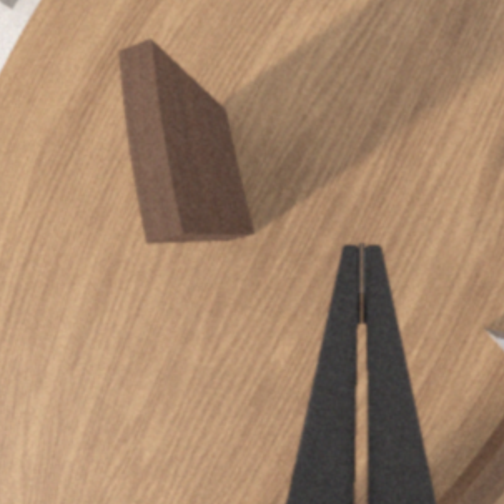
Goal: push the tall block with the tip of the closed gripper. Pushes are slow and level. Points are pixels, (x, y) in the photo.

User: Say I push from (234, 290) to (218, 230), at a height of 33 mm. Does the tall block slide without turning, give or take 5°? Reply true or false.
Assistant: true

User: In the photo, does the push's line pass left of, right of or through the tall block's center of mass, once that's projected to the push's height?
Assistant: Through it

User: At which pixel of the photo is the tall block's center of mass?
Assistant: (195, 158)

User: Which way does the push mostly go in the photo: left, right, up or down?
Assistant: up
